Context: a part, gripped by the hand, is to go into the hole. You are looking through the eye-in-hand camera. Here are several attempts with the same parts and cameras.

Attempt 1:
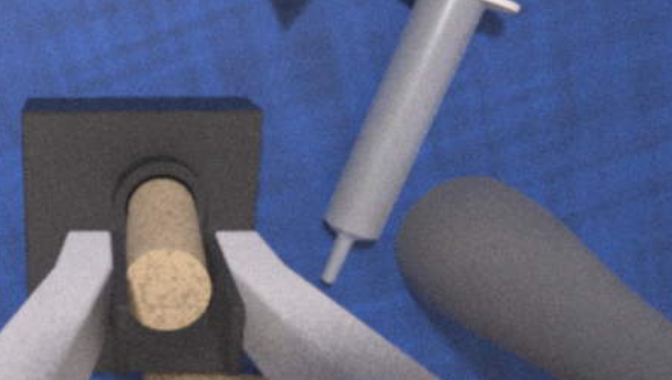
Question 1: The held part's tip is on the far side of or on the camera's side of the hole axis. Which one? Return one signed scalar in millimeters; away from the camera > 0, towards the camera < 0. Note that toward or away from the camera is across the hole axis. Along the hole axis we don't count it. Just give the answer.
0

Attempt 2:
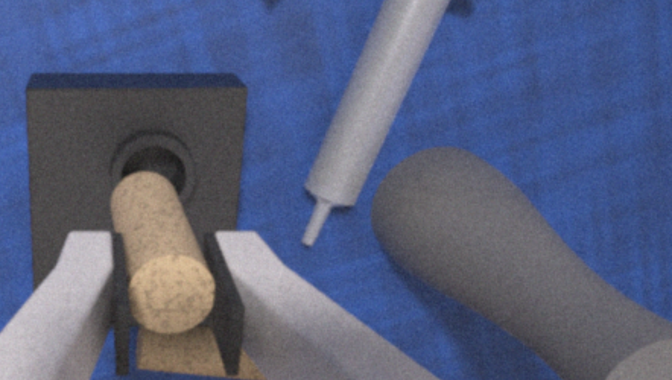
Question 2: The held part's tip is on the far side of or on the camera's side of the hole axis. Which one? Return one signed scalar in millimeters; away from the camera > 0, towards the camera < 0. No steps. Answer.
-2
